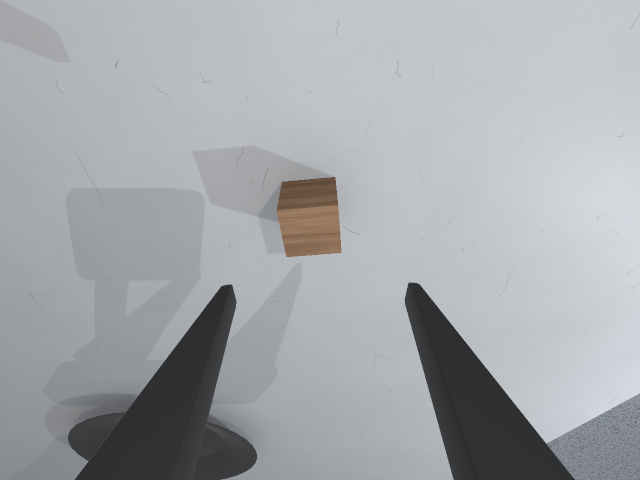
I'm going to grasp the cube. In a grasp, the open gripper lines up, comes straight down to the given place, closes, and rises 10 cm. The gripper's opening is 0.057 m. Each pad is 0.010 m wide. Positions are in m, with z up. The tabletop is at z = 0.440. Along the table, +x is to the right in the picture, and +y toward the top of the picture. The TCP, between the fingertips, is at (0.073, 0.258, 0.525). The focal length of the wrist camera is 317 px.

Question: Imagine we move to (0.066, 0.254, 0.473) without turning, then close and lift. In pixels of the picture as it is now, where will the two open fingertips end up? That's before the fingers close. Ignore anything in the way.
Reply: (243, 217) and (365, 216)

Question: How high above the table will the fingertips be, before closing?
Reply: 0.033 m

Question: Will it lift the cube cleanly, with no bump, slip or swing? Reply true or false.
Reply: false

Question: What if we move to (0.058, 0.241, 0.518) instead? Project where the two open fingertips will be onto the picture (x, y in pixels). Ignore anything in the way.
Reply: (206, 313) and (356, 311)

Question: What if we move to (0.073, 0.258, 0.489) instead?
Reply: (251, 231) and (387, 229)

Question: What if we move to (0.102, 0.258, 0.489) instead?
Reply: (319, 229) and (455, 228)

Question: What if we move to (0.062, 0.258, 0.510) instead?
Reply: (211, 264) and (366, 263)

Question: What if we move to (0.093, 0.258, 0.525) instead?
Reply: (294, 294) and (465, 292)

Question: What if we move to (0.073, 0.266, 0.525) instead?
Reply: (230, 276) and (410, 274)
